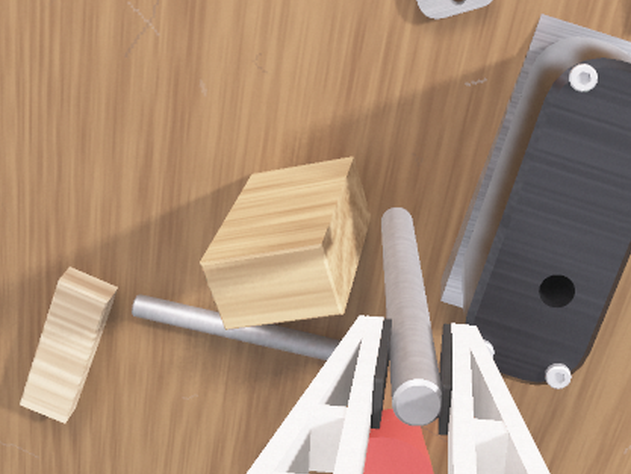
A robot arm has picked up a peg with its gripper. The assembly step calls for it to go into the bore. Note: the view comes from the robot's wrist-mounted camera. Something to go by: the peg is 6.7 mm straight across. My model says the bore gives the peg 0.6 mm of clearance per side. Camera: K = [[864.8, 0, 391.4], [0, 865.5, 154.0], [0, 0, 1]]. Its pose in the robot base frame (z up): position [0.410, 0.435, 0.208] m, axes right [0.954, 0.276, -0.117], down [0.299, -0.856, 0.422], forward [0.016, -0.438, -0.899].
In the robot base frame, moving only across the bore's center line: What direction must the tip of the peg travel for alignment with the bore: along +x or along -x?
+x
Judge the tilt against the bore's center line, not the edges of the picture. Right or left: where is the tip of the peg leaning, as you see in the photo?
left
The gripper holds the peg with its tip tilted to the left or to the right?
The tip is tilted to the left.
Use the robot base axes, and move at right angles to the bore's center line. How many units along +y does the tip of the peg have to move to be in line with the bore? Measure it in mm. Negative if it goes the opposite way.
-5.4
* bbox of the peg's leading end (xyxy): [383, 208, 409, 233]
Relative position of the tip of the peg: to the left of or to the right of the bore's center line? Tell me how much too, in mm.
32.9 mm left
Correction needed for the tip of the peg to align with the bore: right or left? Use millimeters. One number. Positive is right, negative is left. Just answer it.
+32.9
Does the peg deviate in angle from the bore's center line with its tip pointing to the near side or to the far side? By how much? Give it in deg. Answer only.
1° to the far side
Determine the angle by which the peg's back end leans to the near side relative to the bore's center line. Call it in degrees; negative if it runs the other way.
+1
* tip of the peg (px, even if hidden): (396, 221)
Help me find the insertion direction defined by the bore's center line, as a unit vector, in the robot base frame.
[0.00, -0.19, -0.98]
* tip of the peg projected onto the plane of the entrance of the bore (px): (397, 216)
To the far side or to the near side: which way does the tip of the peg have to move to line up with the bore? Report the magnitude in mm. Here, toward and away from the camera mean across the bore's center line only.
20.1 mm to the far side
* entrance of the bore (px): (557, 291)
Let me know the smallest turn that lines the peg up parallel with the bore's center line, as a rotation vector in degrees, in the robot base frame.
[3, -5, 1]
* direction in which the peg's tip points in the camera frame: [-0.03, -0.23, 0.97]
